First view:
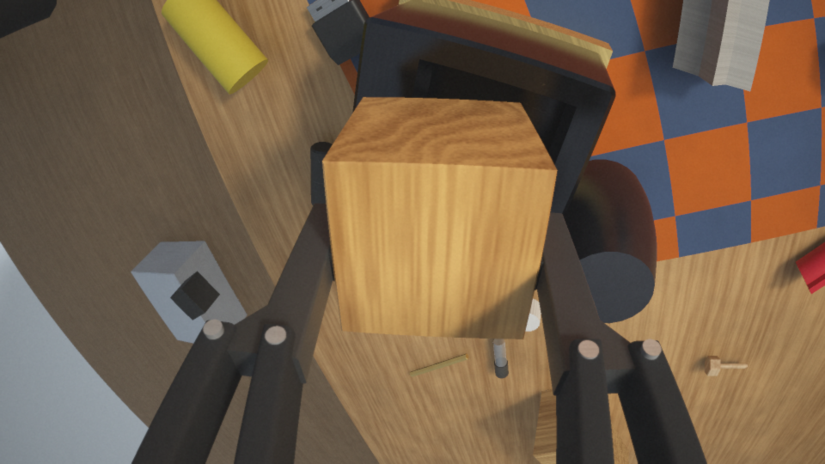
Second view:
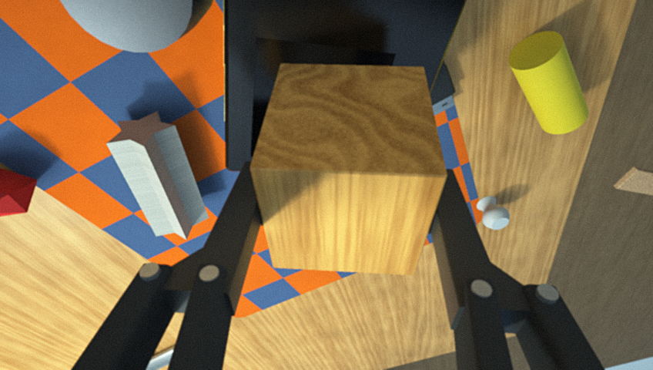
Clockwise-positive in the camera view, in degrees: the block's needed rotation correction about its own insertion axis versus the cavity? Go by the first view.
11°
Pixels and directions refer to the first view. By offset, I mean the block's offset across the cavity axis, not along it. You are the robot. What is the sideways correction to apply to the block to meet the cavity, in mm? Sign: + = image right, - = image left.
+10.3 mm
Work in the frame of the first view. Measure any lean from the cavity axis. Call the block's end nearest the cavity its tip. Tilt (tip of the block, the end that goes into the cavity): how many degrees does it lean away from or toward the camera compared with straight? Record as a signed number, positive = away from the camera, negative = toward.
9°
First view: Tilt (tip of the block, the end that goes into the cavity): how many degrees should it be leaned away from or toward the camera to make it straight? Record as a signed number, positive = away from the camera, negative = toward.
-9°
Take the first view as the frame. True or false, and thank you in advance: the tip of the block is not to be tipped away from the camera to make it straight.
True
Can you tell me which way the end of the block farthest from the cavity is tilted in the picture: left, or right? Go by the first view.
Right
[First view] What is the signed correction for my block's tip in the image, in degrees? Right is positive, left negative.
10°
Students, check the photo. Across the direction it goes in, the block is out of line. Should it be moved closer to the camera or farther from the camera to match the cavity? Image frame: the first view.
Closer
